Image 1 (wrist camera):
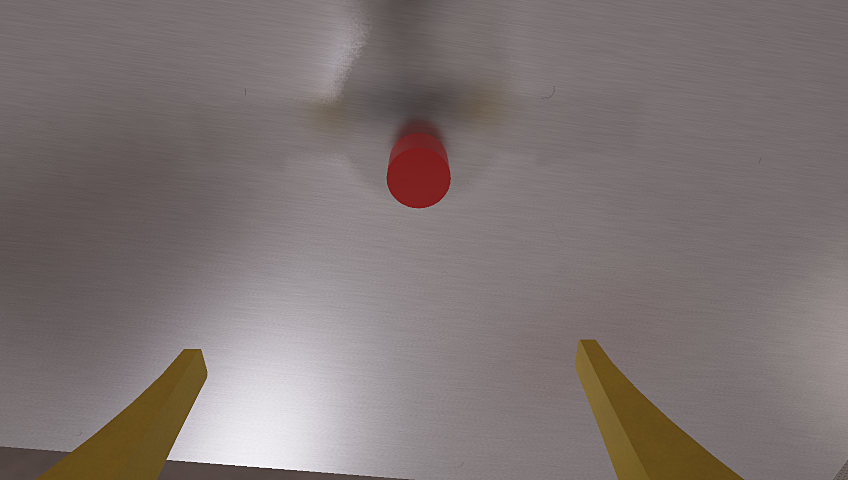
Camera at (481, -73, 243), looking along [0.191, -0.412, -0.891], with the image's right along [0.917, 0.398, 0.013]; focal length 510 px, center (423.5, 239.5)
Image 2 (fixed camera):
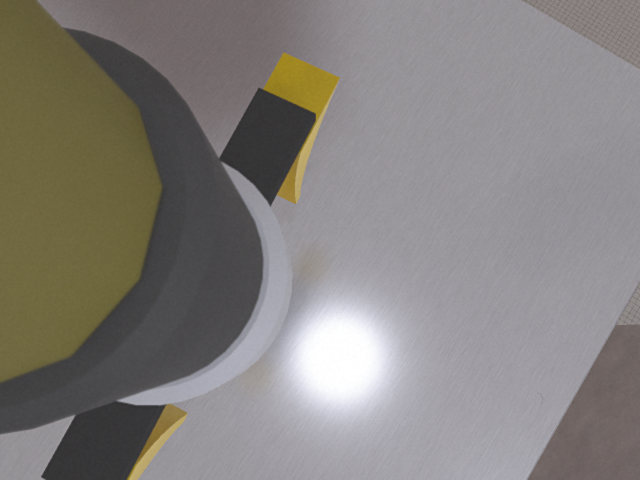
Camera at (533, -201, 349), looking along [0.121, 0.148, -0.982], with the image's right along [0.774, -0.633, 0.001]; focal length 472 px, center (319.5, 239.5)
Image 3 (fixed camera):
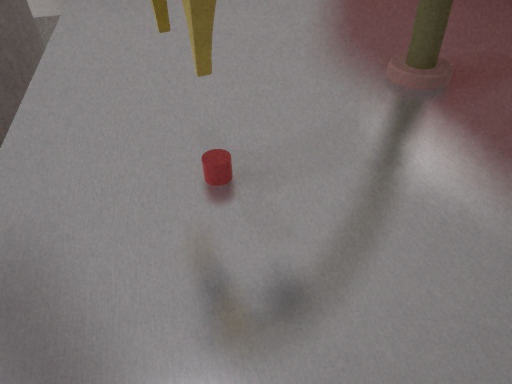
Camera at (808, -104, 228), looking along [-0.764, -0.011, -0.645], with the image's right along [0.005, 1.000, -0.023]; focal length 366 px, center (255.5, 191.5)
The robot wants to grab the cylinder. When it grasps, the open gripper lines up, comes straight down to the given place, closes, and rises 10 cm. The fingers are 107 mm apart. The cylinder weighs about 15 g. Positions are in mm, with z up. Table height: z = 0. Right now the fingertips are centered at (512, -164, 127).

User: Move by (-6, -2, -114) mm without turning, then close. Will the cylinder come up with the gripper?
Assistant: No

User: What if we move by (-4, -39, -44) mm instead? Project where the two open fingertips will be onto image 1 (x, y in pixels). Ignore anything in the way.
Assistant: (213, 355) and (485, 348)

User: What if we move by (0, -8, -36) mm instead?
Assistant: (237, 309) and (537, 302)

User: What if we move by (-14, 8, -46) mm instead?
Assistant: (217, 246) and (517, 239)
